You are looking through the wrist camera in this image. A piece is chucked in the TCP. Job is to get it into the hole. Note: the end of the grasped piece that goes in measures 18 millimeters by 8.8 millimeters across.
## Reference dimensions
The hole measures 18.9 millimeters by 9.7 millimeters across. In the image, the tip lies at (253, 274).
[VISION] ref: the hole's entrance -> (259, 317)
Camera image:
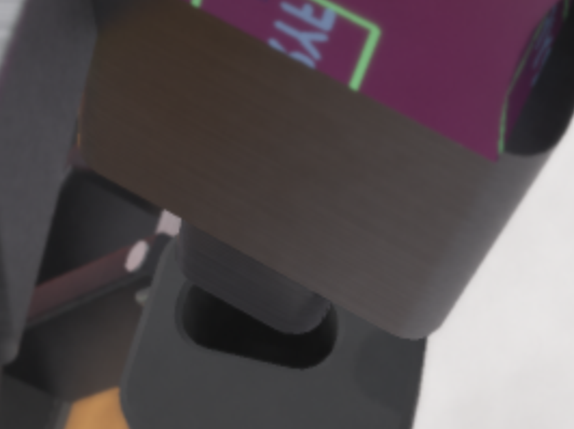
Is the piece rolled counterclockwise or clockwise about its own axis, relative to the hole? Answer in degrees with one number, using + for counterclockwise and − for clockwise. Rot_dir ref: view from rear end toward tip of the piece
-13

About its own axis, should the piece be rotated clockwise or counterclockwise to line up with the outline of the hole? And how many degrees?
Counterclockwise, 13°

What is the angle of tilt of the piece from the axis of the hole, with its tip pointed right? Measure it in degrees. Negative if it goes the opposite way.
-9

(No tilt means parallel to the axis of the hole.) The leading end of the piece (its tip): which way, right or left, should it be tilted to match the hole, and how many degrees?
Right, 9°

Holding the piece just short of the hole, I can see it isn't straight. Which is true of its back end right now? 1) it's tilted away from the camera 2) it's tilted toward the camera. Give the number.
2

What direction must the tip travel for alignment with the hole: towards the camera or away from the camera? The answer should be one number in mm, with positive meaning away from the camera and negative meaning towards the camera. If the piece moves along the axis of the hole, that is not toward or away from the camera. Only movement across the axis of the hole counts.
1.6

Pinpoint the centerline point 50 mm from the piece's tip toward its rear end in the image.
(323, 52)

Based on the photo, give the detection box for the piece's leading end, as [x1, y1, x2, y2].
[179, 217, 327, 333]

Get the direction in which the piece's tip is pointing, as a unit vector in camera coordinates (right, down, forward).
[-0.17, 0.57, 0.80]

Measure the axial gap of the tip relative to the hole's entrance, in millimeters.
17.4 mm

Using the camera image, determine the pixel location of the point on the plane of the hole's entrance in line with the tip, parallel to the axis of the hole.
(260, 329)
